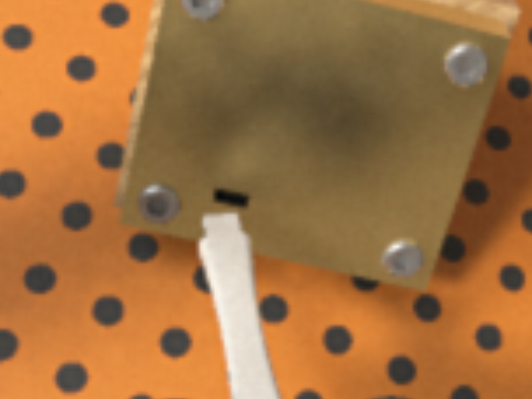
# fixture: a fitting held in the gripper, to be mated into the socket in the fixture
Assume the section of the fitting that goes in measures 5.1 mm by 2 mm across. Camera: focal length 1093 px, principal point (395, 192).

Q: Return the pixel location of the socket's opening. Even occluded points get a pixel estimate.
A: (231, 198)
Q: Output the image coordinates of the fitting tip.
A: (220, 219)
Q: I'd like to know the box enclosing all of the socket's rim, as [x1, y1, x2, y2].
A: [211, 187, 250, 209]
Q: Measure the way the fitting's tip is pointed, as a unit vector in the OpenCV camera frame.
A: [-0.25, -0.64, 0.73]
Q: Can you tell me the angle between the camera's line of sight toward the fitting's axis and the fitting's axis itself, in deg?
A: 42 deg
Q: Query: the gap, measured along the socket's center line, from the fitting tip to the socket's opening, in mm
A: 5.9 mm
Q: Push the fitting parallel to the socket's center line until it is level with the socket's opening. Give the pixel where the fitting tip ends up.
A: (223, 202)
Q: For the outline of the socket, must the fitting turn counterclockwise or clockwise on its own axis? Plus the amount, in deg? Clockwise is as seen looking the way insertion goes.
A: Hard to tell from this view: somewhere between 34 deg clockwise and 5 deg clockwise. A closer look or another angle would help.
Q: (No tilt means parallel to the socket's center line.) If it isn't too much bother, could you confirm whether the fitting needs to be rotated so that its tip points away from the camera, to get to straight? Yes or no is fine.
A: Yes
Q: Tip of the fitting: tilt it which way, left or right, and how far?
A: 15° to the right
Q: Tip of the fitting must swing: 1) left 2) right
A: 2
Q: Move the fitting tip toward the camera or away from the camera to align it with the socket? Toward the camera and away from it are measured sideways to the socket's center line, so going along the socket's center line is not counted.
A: toward
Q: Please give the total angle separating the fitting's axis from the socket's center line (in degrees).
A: 19 deg
